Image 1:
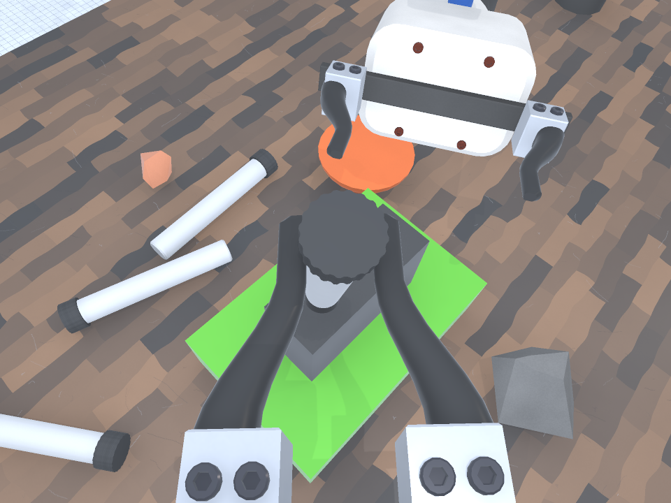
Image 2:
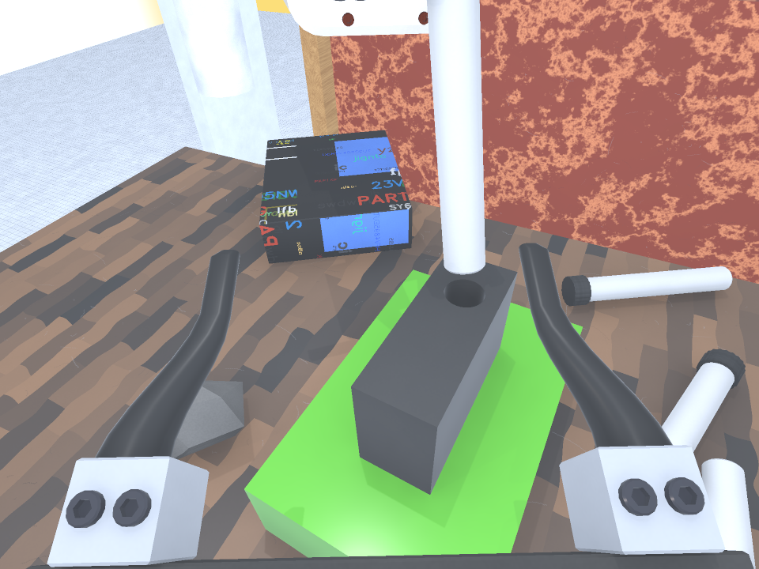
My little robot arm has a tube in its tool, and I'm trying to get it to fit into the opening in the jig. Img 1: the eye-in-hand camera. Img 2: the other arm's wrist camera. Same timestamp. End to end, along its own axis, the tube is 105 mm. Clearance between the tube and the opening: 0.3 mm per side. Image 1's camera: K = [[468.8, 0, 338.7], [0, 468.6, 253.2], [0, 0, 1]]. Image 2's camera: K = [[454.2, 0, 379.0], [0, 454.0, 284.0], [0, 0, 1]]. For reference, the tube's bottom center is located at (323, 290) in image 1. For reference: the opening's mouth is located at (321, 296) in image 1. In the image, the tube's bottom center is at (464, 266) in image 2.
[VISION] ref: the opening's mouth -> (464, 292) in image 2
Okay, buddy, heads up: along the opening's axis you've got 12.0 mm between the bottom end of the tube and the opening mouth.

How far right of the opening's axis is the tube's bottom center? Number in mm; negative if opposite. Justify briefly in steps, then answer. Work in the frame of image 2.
Bottom at (464, 266), opening at (464, 292)
Gap along the axis ≈ 12.0 mm
Pushed straight in, it lands at (461, 289)
Its miss has a component of 3.2 px left
Scale that way ≈ 2.55 px/mm
Offset = 3.2 / 2.55 = 1.3 mm
=> -1.3
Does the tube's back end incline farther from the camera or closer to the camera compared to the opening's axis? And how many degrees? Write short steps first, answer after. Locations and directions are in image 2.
If it were straight, the tube would be seen about 50° from end-on
It's seen about 66° from end-on
Its back end leans 66 - 50 = 16° farther from the camera, so its bottom points closer to the camera
=> 16° farther
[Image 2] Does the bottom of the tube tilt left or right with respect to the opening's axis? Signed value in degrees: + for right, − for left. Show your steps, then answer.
Bottom at (464, 266)
50 mm back along its center line: (458, 130)
If it were straight, that would be at (480, 143)
The difference has a component of 24.1 px left
At about 3.15 px/mm, that's 24.1 / 3.15 = 7.7 mm
Its back end leans asin(7.7 / 50) = 9° that way, so its bottom points right
=> 9
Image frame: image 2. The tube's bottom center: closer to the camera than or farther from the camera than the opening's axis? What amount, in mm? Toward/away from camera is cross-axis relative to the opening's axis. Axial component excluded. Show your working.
Image 2: bottom at (464, 266), opening at (464, 292)
Image 1: bottom at (323, 290), opening at (321, 296)
Let g be the gap along the axis, d the offset away from image 2's camera, and s the offset to the right in image 2
s ≈ -1.3 mm
In image 2 it looks 10.0 mm out along the axis: 0.73 g + 0.68 d = 10.0
In image 1 it looks 2.8 mm out along the axis: 0.4 g - 0.84 d + 0.38 s = 2.8
Solving: g = 12.0 mm, d = 1.8 mm
=> 1.8 mm farther
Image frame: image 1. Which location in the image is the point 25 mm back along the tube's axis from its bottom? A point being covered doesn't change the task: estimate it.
(326, 282)
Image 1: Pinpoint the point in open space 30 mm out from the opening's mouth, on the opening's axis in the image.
(323, 266)
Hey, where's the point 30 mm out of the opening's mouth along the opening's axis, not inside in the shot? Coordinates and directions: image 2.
(472, 231)
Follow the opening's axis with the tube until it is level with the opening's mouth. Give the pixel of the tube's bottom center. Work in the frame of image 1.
(322, 301)
